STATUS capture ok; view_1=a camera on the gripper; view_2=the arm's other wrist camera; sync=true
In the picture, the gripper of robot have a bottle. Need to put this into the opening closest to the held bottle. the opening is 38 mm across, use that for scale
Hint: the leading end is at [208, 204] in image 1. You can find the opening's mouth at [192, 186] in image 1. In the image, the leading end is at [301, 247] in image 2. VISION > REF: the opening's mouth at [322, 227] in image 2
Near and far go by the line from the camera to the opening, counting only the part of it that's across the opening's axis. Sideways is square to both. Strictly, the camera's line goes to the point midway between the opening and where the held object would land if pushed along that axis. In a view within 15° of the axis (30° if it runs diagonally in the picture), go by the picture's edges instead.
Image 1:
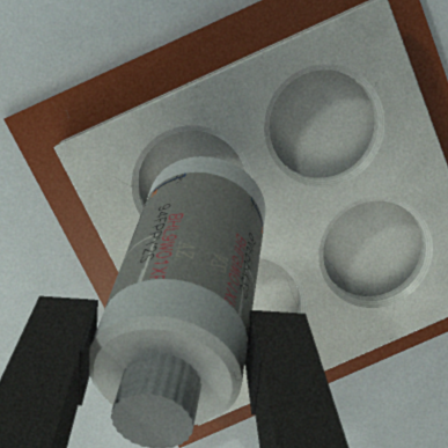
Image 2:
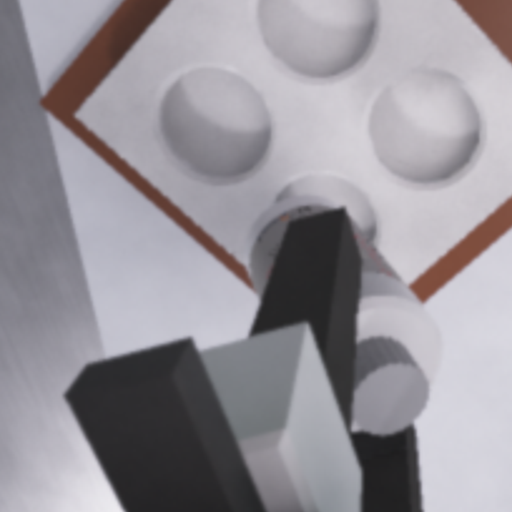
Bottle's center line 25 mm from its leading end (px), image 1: [195, 253]
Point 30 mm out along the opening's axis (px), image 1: [193, 205]
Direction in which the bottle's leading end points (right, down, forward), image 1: [0.10, -0.59, 0.80]
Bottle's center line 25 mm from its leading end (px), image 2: [321, 280]
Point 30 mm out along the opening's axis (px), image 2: [307, 260]
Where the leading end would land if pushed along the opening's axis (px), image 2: [317, 216]
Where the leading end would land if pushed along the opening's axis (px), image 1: [205, 186]
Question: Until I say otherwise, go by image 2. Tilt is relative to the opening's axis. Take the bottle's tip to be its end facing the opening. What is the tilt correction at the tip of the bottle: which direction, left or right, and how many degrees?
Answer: Right, 22°
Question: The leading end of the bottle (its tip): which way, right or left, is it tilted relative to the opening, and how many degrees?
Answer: Left, 22°
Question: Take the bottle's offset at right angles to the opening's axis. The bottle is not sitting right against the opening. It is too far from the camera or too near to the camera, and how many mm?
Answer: Too near to the camera, by 3 mm.
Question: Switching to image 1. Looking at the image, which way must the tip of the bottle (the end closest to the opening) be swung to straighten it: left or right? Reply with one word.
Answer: left
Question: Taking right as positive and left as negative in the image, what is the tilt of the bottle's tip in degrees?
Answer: 10°
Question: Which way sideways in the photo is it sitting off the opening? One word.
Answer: right
